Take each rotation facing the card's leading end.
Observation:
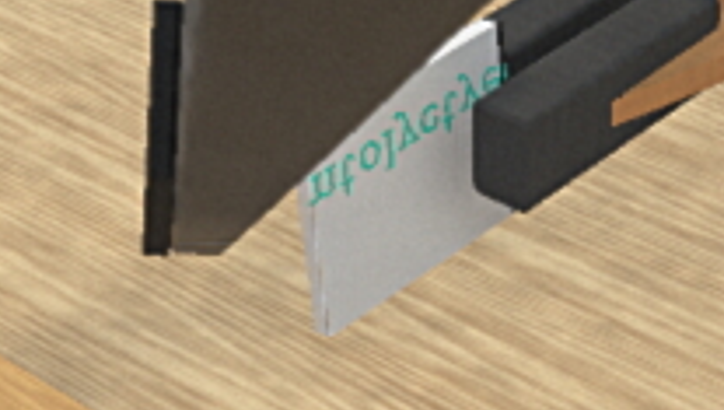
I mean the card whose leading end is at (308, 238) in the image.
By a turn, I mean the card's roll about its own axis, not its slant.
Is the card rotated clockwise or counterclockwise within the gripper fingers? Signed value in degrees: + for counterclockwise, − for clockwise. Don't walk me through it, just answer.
6

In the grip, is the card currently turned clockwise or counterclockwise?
Counterclockwise
